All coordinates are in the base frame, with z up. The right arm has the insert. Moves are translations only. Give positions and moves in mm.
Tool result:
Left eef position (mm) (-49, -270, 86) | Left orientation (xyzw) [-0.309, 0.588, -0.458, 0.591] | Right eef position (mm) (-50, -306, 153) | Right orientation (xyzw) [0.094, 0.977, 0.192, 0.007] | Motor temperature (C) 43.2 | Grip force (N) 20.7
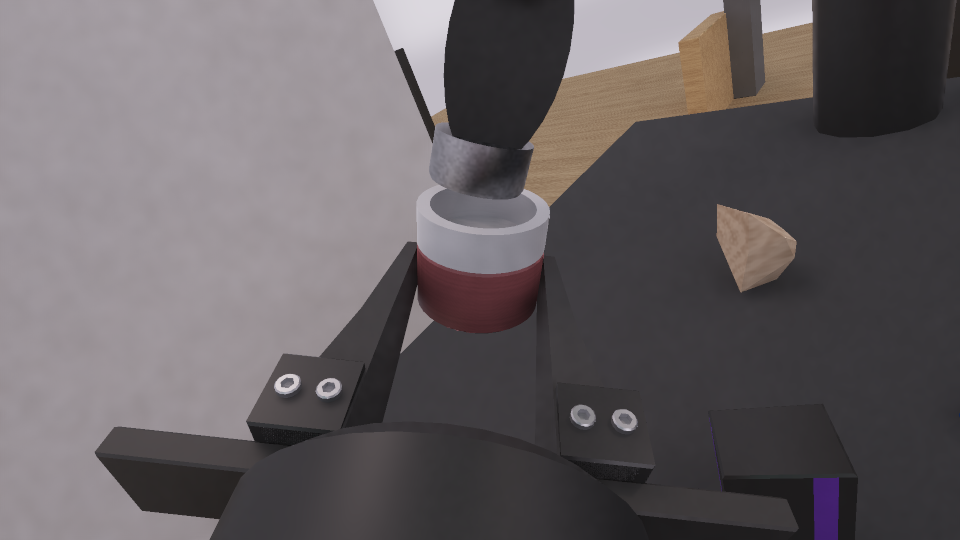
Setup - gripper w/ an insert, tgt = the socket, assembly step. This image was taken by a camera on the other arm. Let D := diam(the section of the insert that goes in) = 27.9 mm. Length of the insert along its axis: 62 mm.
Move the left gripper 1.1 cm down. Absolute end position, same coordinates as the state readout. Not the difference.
(-49, -270, 75)
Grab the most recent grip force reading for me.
20.7 N
